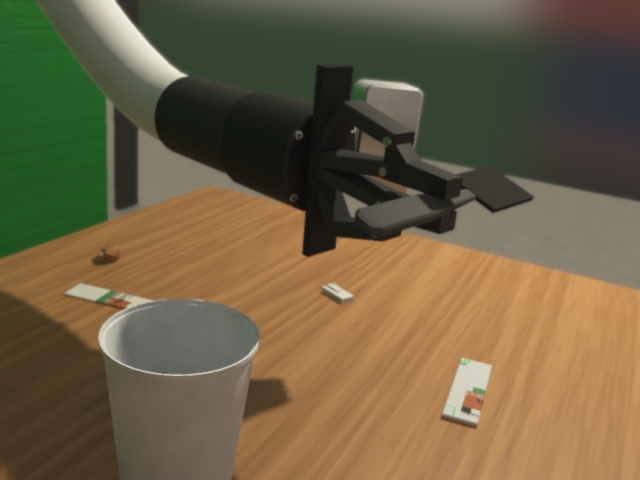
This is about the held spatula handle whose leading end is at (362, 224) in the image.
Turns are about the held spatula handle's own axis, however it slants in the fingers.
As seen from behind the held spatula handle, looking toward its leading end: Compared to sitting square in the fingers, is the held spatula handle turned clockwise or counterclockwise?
Counterclockwise
